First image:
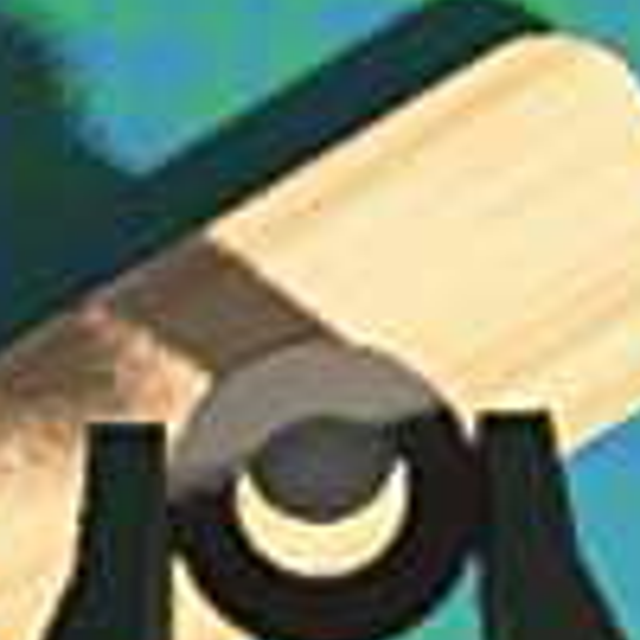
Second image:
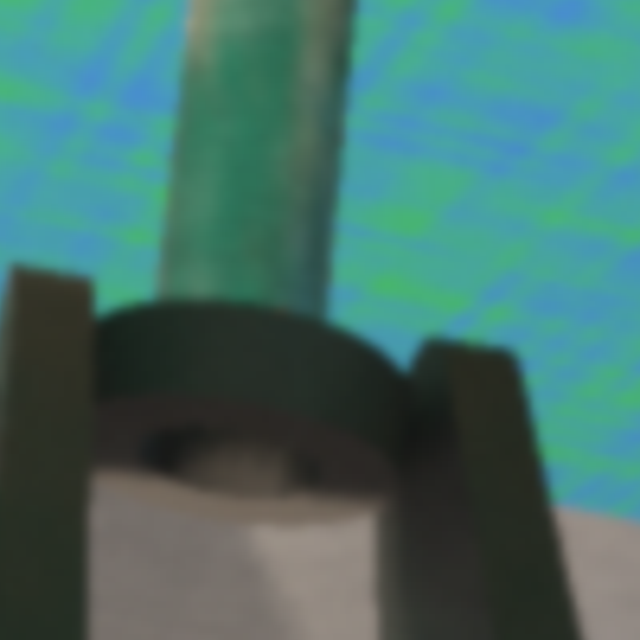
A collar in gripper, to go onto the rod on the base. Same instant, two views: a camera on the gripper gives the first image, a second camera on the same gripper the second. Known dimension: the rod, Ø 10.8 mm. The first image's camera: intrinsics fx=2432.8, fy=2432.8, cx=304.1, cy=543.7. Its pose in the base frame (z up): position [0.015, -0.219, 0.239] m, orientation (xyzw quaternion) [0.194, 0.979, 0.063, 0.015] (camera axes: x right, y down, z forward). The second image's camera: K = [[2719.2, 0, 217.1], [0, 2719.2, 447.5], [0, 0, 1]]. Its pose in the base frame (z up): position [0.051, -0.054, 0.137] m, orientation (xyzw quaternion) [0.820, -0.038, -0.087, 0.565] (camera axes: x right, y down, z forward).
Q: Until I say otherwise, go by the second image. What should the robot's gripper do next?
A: Tilt the collar's rear end 3 degrees to the right, pivoting on its leading end. Shift the collar 0.5 mm to the left and 2.8 mm further from the camera. Then guide it straight on.
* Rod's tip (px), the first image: [320, 447]
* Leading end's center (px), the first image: [321, 490]
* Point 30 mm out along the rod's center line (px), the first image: [321, 496]
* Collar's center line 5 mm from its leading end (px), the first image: [324, 499]
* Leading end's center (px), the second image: [242, 369]
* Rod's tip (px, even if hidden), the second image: [233, 375]
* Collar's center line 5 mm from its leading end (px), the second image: [230, 445]
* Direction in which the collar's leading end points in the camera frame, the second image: [0.15, -0.92, 0.35]
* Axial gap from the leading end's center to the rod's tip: 0.6 mm
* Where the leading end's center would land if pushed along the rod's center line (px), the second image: [243, 359]
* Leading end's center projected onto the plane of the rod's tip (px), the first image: [321, 489]
